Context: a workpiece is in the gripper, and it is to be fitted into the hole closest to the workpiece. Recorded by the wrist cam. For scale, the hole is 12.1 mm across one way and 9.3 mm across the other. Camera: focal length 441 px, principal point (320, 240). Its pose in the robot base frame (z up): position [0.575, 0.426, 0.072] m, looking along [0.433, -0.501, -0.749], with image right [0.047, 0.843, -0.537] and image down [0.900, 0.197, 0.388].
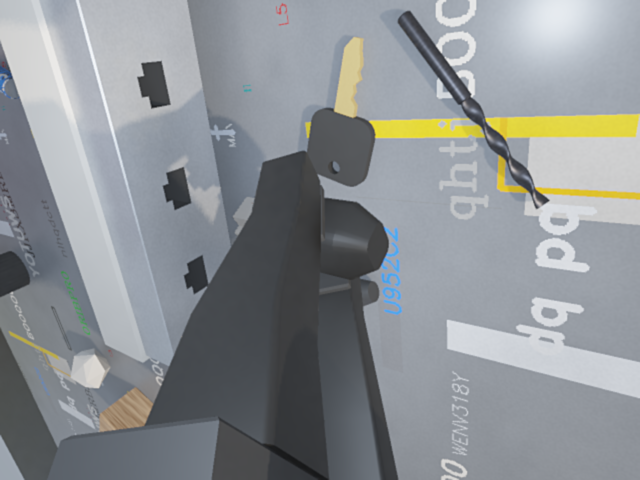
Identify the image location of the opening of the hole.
(179, 188)
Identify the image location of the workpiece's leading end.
(249, 221)
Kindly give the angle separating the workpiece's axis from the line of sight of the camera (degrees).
49
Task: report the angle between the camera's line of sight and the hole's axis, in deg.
40
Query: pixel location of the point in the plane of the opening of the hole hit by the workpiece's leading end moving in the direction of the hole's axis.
(156, 204)
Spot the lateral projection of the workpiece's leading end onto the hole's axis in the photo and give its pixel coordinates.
(270, 202)
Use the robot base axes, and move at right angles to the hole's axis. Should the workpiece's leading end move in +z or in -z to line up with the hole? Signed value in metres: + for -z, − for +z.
0.0091
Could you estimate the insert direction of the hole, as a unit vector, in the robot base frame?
[0.04, -1.00, 0.00]
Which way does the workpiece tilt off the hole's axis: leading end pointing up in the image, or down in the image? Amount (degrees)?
0°
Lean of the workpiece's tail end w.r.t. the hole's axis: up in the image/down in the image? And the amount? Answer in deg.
0°
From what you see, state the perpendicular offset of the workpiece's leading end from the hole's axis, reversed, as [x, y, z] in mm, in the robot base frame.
[-2.0, -0.1, -9.1]
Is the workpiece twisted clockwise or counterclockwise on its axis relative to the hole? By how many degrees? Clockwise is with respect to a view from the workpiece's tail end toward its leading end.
30° counterclockwise
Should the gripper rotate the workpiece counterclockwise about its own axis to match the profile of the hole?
no
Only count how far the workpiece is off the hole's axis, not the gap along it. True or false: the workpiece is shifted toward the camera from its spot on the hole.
True
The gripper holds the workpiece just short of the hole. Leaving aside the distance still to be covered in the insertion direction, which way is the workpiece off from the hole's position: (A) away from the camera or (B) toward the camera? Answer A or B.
B
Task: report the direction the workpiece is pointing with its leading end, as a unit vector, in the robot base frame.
[0.04, -1.00, -0.02]
